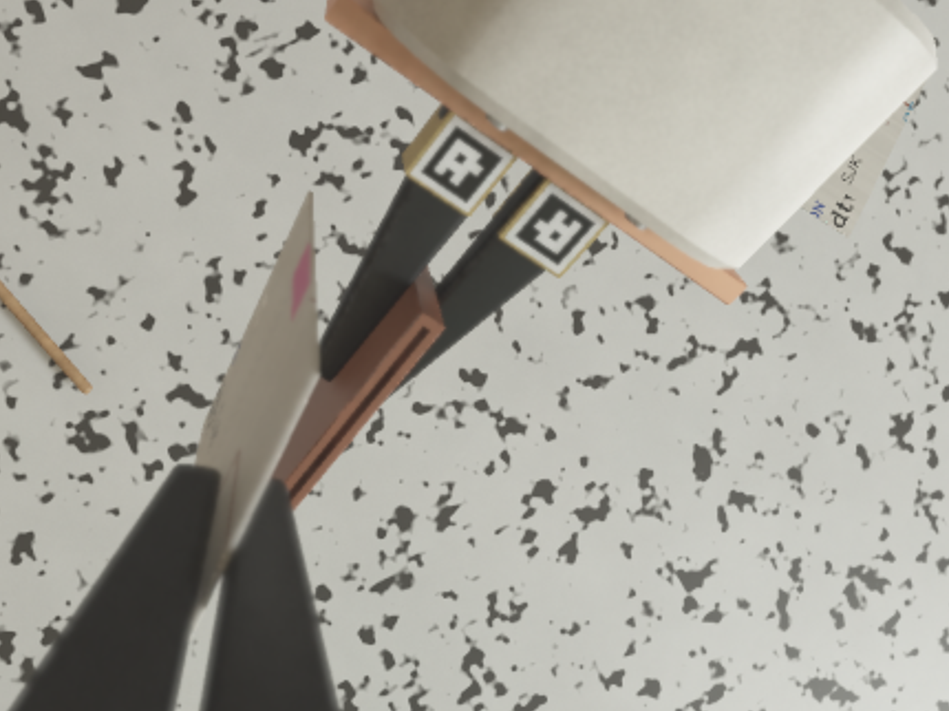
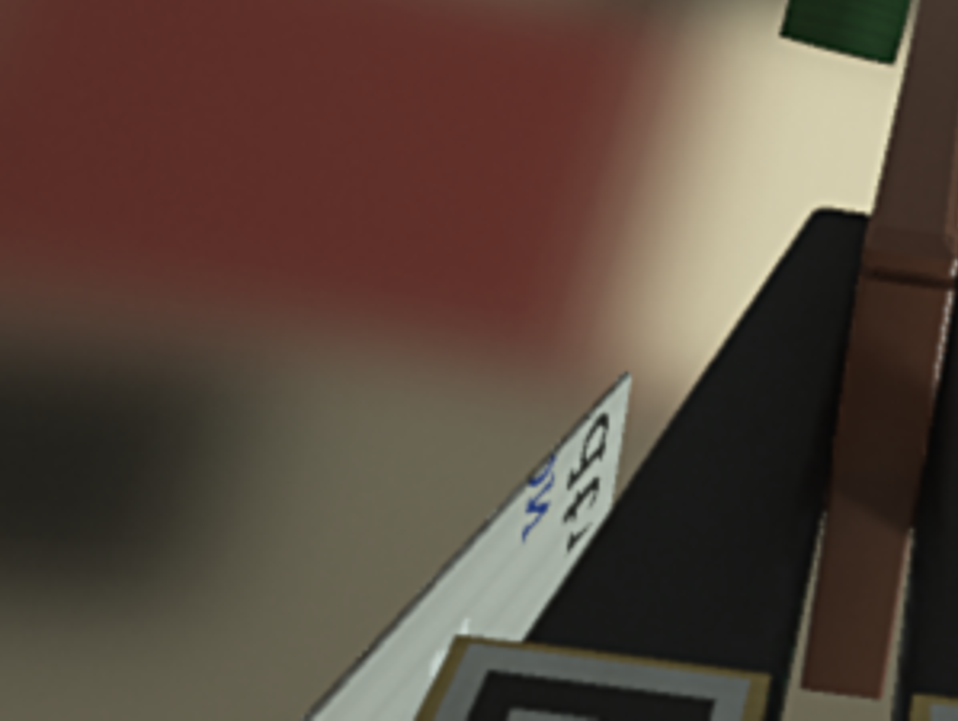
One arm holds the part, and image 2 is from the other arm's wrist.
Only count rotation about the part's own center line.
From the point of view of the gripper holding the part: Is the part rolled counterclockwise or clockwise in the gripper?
Clockwise
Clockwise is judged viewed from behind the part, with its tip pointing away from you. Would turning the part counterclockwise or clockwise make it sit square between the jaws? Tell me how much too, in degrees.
Counterclockwise, 13°
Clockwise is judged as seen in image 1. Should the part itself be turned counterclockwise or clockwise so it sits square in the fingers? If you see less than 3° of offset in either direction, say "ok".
Counterclockwise
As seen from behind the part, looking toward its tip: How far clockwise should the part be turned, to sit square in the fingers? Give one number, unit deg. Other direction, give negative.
-13
